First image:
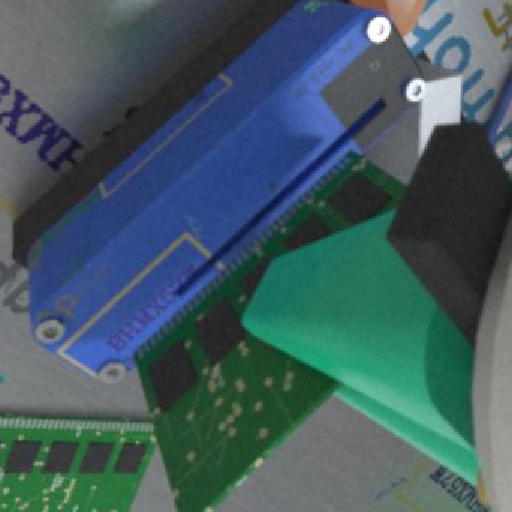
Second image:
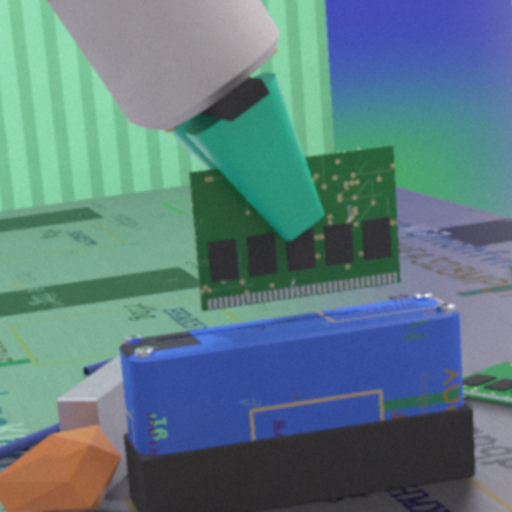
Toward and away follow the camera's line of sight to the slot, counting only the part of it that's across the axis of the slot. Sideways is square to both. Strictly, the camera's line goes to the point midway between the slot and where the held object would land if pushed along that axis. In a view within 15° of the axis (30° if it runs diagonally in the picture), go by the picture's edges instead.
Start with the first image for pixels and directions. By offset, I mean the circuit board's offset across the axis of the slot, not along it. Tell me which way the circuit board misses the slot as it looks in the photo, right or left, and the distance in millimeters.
Left, 15.8 millimeters
